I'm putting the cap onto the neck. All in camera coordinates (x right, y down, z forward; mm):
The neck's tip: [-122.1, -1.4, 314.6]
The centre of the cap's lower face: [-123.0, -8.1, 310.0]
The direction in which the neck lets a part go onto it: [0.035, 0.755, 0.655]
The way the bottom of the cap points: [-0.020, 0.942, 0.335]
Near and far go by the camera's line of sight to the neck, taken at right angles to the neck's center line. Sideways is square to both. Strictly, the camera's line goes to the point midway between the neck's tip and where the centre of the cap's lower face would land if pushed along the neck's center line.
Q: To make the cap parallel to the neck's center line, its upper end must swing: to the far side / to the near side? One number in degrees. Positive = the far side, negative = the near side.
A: -18
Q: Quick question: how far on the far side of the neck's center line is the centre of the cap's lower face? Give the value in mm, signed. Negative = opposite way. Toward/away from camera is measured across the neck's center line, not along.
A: 1.1
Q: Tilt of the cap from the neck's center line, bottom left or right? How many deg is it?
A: Left, 13°
